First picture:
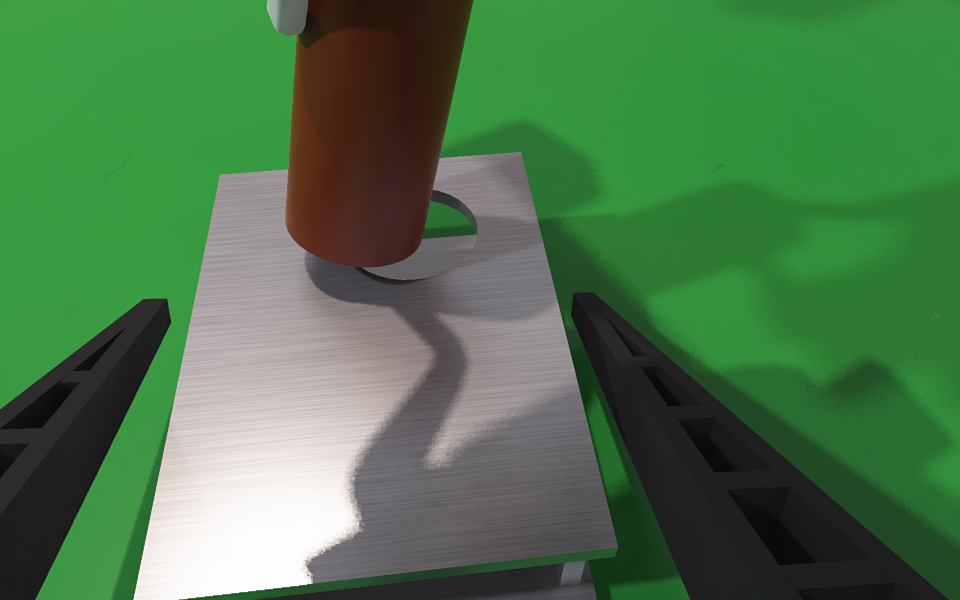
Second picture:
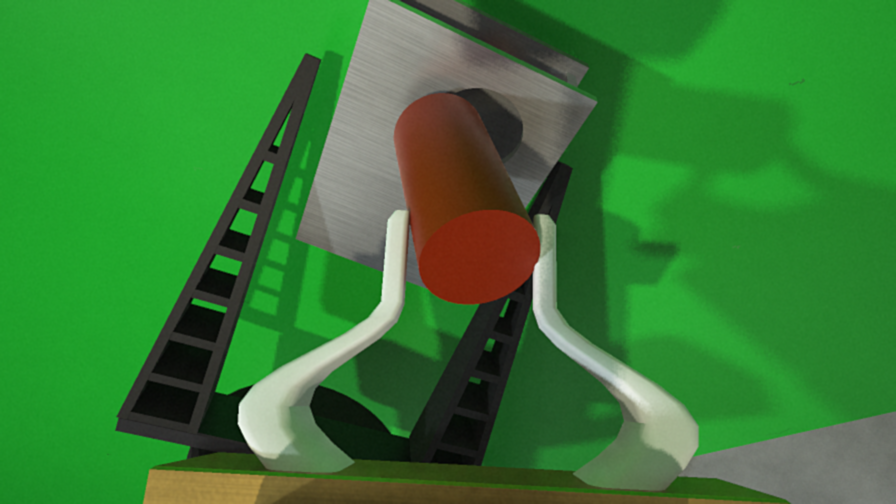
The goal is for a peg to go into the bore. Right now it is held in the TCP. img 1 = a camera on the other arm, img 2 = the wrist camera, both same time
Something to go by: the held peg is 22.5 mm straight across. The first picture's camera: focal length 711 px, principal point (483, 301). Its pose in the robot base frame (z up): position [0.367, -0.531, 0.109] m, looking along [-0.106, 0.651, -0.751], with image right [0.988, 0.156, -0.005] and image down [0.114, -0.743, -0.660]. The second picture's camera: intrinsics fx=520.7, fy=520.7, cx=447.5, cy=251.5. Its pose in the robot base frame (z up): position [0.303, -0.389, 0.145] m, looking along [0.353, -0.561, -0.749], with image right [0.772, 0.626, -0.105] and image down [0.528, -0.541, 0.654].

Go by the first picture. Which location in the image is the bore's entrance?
(410, 231)

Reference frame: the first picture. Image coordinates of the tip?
(355, 224)

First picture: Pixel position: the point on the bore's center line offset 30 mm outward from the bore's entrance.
(393, 77)

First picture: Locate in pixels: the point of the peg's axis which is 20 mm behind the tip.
(370, 114)

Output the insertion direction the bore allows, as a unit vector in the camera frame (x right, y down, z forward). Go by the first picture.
[0.00, 0.66, 0.75]

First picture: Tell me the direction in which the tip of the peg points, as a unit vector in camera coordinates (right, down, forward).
[-0.23, 0.75, 0.63]

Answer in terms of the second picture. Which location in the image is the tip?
(438, 136)

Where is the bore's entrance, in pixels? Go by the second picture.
(477, 131)

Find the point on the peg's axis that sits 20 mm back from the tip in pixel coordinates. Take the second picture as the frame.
(453, 179)

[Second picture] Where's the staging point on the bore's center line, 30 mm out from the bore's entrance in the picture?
(468, 199)

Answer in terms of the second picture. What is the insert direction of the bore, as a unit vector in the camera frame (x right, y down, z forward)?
[0.11, -0.65, 0.75]

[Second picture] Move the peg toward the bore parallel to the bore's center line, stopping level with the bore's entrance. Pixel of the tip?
(441, 126)

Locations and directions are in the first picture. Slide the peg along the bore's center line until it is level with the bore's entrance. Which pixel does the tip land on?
(359, 246)

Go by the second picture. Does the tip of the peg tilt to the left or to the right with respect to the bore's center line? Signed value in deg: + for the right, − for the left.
-16

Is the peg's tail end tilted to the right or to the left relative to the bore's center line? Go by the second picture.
Right

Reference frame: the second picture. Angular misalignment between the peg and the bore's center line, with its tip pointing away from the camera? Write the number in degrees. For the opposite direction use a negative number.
3

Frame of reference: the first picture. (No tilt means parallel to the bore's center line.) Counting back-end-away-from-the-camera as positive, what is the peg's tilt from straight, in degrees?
6 degrees
